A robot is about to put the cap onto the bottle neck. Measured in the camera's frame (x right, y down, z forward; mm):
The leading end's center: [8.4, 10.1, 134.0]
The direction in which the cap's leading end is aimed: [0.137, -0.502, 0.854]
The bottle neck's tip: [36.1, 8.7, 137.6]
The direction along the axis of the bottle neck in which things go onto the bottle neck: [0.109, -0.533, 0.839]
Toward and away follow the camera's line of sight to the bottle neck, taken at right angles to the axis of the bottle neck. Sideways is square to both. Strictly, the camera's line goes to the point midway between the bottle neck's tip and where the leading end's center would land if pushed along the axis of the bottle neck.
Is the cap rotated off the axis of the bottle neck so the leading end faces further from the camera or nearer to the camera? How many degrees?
Further, 2 degrees
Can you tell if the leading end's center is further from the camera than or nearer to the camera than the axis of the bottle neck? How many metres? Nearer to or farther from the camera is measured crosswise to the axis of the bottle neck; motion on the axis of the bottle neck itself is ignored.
Nearer, 0.0042 m
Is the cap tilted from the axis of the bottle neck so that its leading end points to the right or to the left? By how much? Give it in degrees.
Right, 1 degree
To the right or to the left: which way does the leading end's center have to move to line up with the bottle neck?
Right
